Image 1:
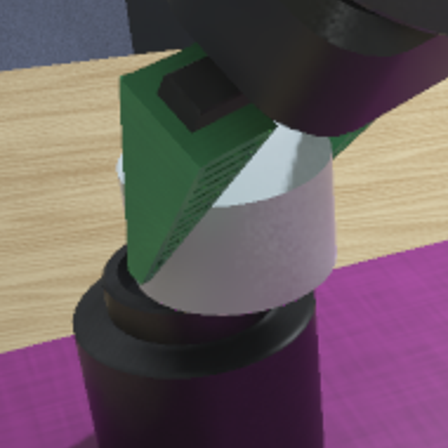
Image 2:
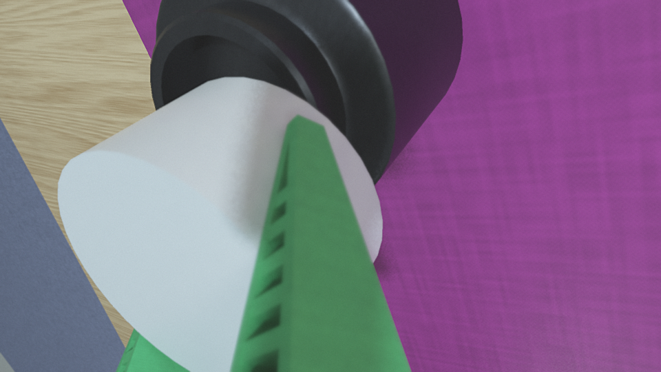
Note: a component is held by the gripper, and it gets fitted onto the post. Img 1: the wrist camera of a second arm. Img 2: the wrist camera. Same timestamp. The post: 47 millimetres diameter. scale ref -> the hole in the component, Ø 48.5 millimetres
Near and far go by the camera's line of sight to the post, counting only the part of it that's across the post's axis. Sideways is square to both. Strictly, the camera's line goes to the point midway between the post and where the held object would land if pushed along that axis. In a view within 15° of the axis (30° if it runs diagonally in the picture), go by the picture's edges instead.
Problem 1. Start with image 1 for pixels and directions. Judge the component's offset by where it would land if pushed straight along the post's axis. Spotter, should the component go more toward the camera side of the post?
No
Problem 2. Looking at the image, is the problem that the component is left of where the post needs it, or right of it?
It's right of it.
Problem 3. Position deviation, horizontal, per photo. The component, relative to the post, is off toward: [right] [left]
Right
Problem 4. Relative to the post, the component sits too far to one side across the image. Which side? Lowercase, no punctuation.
right
